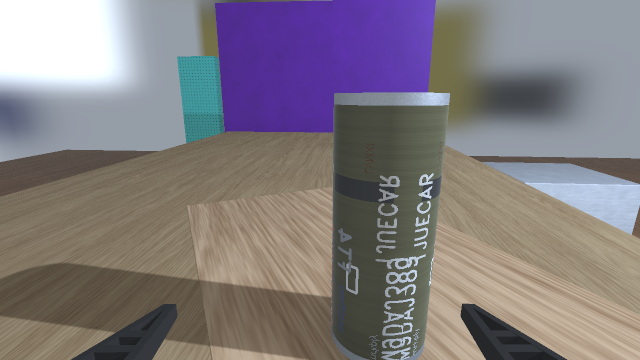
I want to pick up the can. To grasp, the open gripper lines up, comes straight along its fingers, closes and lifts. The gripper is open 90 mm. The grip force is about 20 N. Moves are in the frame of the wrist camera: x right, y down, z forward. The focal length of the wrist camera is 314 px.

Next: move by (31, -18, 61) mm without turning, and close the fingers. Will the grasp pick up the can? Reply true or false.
true

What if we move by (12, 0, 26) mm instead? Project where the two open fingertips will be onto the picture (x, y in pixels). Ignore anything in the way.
(235, 283) and (461, 283)

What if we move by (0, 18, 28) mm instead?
(208, 326) and (430, 326)
